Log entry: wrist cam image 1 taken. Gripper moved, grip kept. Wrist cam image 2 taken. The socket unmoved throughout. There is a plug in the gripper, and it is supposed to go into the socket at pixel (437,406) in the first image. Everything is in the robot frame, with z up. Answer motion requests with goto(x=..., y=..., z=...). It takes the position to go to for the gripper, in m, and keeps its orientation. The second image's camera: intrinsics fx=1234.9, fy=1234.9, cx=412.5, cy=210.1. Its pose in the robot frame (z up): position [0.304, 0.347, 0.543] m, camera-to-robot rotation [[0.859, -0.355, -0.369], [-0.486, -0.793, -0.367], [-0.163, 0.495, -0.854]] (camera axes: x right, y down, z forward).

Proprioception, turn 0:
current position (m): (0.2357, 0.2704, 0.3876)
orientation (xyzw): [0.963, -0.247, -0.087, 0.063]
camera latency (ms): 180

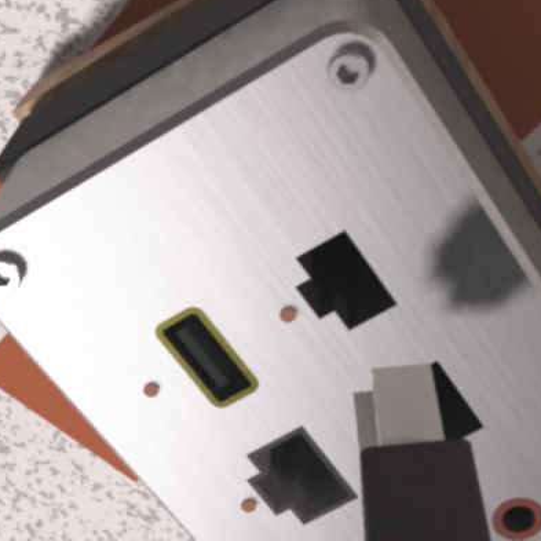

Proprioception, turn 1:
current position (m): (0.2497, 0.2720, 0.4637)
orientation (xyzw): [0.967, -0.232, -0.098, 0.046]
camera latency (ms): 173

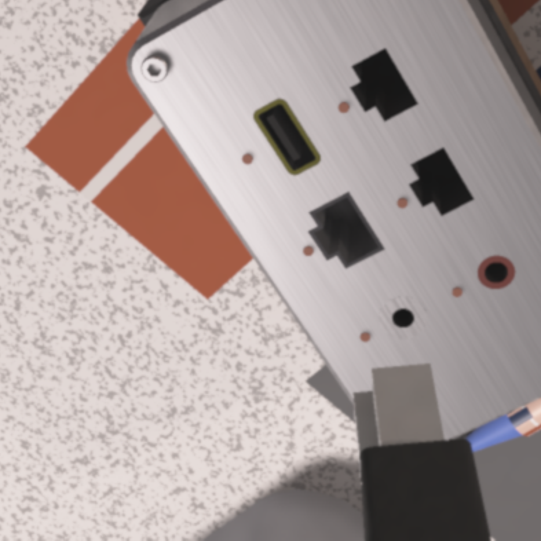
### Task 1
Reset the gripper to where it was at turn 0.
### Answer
goto(x=0.2357, y=0.2704, z=0.3876)

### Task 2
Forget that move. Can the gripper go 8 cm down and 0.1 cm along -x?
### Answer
goto(x=0.2487, y=0.2720, z=0.3837)

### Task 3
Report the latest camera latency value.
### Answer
173 ms
